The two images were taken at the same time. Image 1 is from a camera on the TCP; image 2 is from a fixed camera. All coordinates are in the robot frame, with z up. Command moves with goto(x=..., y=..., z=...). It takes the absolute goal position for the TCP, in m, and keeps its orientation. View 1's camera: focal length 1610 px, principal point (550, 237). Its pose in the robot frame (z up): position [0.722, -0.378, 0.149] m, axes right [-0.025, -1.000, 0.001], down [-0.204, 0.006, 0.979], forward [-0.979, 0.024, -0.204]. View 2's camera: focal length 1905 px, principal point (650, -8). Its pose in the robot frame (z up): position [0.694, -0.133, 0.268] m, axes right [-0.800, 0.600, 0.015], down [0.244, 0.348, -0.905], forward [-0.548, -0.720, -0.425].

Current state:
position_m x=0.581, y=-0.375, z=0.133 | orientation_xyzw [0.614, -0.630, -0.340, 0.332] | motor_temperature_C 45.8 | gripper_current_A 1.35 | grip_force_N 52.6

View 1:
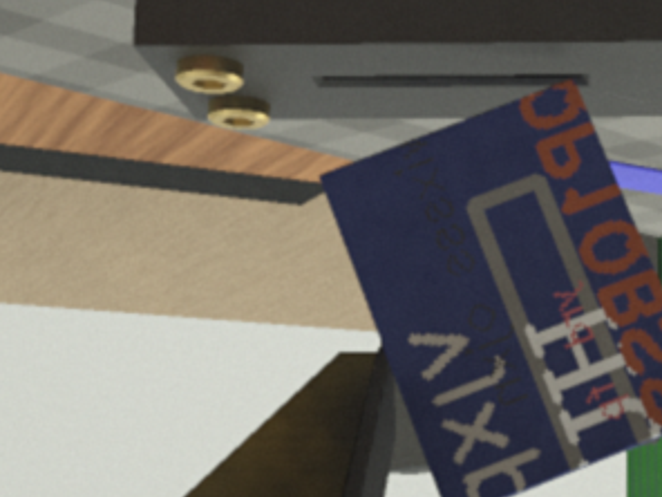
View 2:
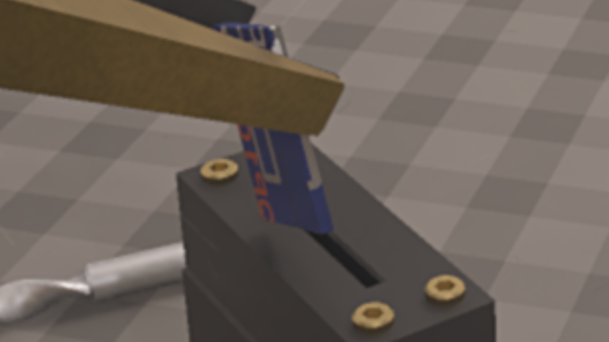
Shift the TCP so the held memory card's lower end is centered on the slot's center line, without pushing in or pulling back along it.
goto(x=0.575, y=-0.375, z=0.133)
